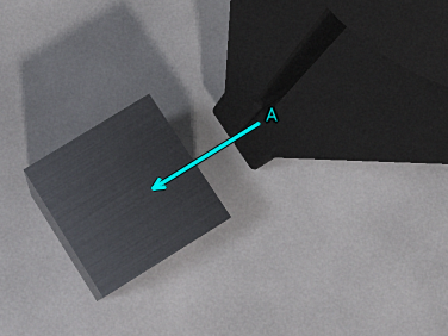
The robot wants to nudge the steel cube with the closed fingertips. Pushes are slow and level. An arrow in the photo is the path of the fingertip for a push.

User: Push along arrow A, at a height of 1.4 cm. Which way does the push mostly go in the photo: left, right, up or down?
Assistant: left

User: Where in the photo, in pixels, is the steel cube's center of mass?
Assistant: [121, 205]

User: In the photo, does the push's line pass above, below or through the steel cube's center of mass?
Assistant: Through it

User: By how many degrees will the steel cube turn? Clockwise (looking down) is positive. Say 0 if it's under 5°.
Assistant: 0
